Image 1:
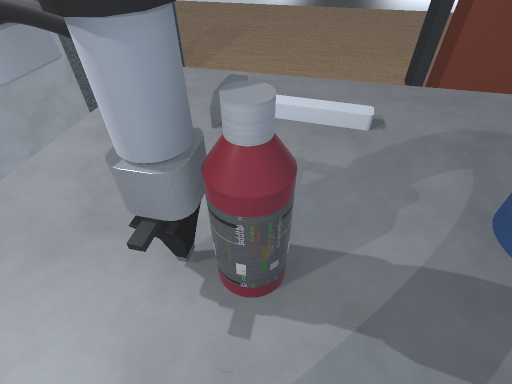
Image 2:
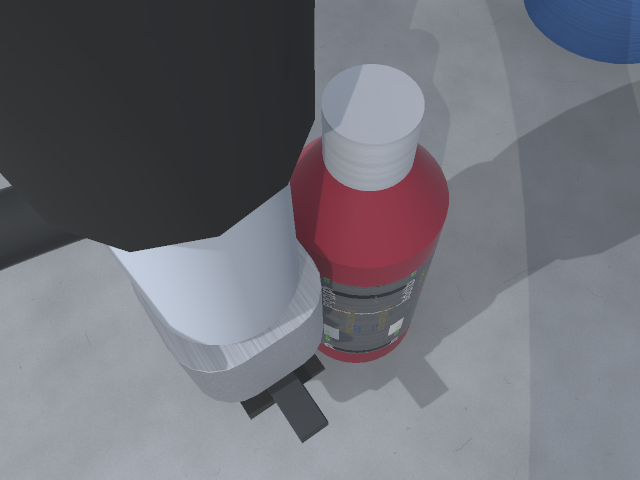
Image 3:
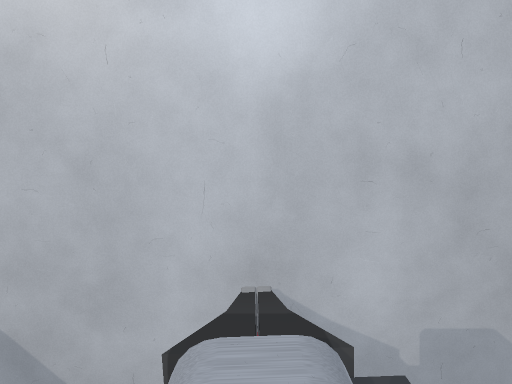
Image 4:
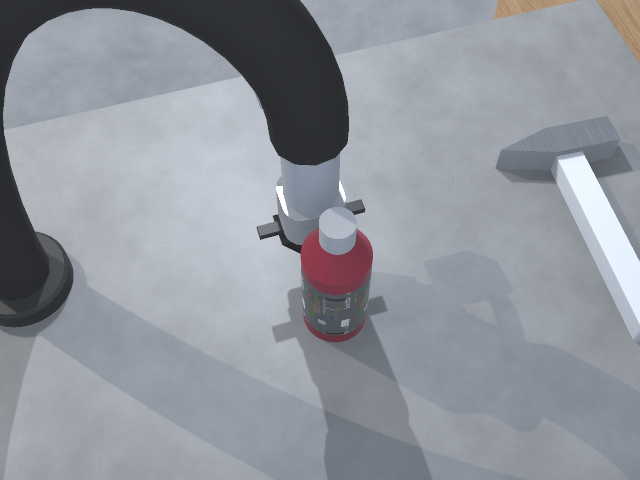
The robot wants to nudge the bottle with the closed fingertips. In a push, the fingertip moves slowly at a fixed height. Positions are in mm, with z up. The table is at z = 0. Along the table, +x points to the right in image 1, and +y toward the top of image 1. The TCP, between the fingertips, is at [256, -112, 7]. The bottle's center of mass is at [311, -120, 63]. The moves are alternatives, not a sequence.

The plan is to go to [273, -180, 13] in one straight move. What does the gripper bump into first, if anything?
The bottle

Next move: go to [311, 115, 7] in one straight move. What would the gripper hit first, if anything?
Nothing

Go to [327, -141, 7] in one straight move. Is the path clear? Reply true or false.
false
